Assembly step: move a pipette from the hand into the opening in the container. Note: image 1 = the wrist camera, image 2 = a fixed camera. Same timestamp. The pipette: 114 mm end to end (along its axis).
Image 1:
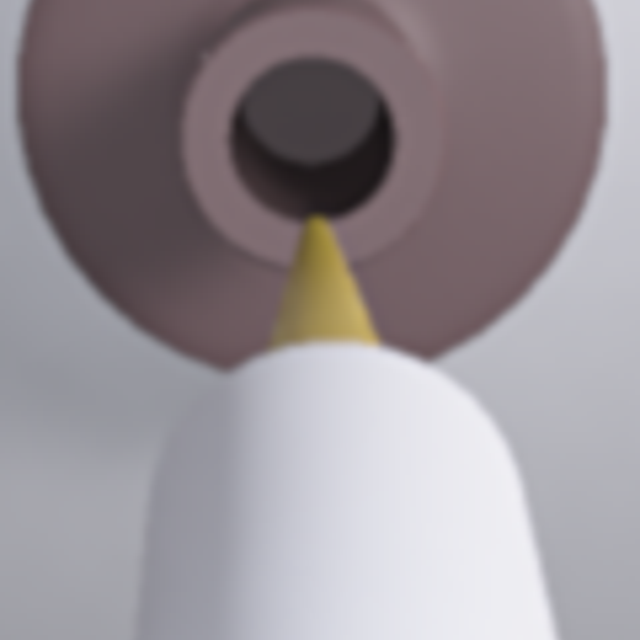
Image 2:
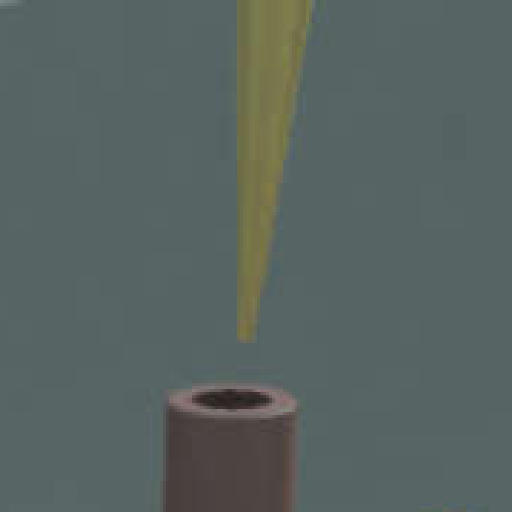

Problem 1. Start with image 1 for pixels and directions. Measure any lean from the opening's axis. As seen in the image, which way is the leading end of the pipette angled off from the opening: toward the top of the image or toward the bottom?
top
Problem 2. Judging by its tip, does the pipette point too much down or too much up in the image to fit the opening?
up
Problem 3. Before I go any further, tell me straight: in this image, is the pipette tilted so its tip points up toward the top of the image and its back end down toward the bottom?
Yes
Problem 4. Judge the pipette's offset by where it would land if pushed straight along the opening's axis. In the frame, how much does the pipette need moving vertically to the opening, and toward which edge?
5.0 mm, toward the top edge
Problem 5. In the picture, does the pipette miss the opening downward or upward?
It misses downward in the picture.
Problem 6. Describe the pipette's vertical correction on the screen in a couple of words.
Move it up
